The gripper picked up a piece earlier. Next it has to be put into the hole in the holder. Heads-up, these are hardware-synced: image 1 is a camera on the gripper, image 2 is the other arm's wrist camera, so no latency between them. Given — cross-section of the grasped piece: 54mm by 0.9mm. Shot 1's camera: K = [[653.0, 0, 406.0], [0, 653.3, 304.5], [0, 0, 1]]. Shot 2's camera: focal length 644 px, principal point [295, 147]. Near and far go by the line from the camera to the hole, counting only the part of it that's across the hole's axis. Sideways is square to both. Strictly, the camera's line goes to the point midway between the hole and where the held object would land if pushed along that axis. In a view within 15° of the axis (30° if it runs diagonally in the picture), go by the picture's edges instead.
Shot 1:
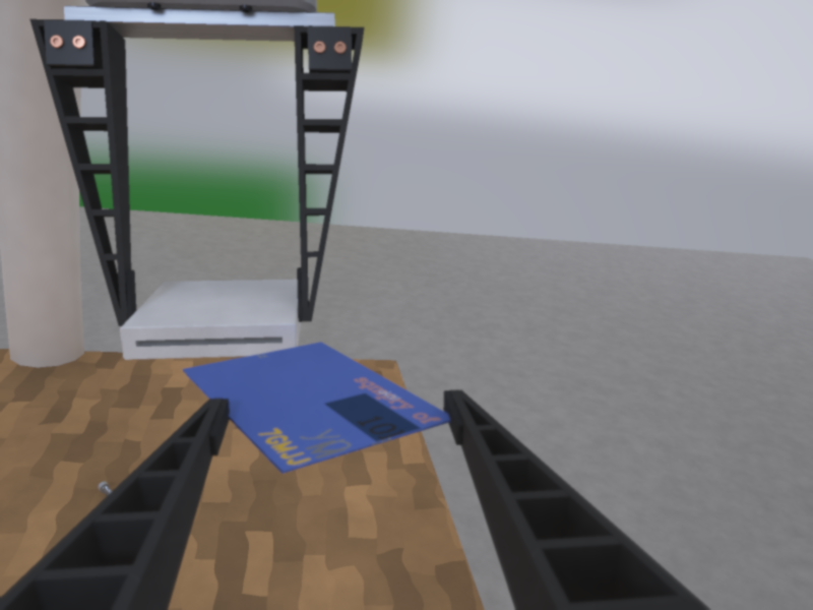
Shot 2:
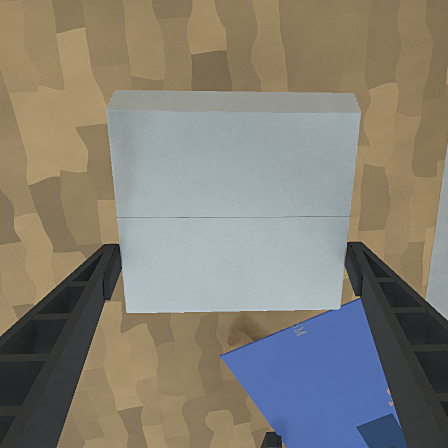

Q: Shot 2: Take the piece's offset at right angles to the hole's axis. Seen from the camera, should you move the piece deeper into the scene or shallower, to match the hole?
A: Shallower

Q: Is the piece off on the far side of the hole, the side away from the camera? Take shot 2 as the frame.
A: Yes

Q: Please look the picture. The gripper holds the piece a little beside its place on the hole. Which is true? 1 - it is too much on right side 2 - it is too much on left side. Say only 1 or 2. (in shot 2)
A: 1

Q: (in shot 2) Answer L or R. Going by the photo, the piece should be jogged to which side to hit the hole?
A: L

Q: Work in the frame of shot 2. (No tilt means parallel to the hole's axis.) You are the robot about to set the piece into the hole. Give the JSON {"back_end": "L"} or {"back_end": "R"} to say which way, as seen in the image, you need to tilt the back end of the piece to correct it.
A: {"back_end": "L"}
